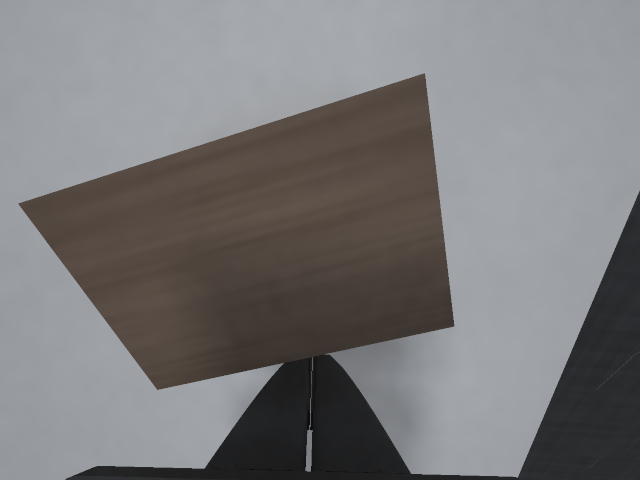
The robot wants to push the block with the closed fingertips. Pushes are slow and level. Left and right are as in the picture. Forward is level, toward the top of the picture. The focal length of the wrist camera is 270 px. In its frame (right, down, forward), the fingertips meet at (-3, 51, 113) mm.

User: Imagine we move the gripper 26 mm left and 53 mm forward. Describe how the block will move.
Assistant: It slides, and turns clockwise by about 20° (seen from above).

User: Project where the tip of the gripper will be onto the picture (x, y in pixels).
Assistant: (233, 245)

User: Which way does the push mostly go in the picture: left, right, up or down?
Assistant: up

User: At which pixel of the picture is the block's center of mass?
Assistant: (277, 224)
